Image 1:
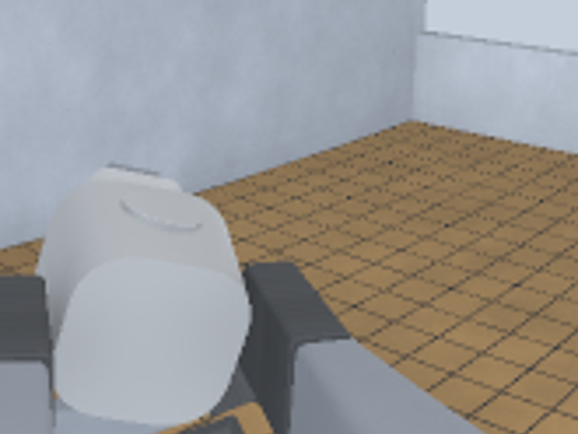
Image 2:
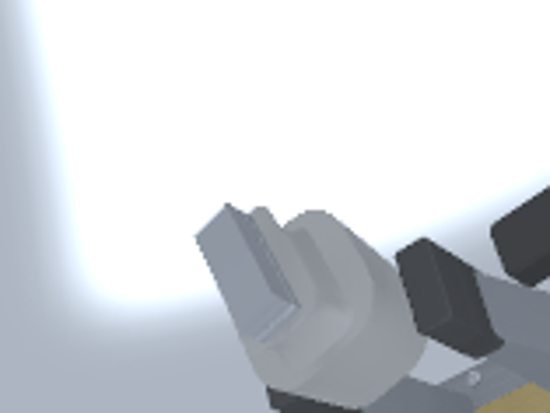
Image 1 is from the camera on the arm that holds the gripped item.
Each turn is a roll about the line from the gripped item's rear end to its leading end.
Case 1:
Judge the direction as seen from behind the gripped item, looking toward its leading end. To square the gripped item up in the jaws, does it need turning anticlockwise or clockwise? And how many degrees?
anticlockwise, 14°
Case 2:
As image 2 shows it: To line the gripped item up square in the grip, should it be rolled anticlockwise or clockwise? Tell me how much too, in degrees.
clockwise, 14°
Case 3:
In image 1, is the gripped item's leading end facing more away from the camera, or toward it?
away
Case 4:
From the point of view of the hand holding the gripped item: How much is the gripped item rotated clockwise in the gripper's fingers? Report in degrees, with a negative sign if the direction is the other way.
14
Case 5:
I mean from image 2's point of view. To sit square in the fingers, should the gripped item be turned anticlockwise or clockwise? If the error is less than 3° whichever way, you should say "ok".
clockwise
